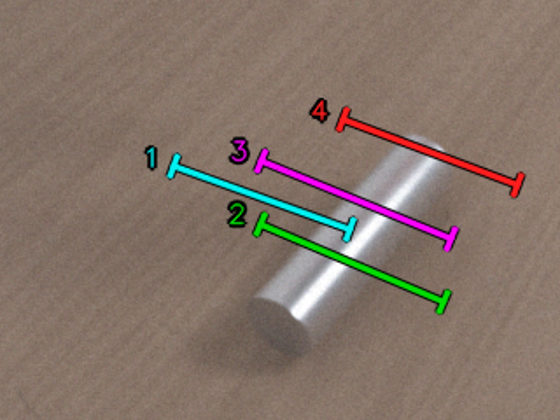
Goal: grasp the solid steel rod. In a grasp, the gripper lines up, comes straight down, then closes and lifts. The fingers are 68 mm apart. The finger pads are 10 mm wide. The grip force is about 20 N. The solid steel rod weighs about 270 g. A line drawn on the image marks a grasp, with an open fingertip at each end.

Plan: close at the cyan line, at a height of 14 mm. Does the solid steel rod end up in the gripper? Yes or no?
No
